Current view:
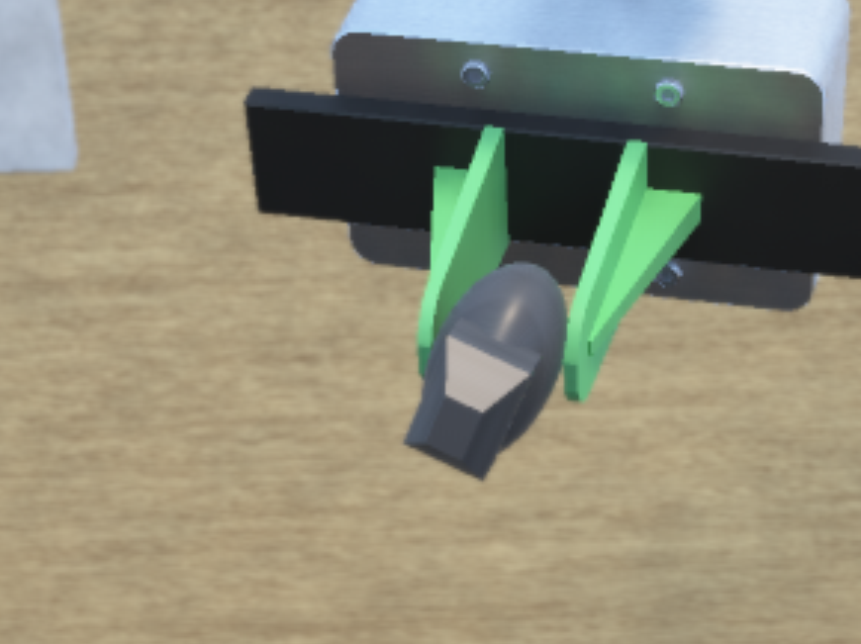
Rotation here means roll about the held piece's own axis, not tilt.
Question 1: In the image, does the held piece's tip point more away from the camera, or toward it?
Toward
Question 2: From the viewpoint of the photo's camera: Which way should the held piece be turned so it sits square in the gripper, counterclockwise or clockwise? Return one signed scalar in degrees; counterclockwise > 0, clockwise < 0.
20
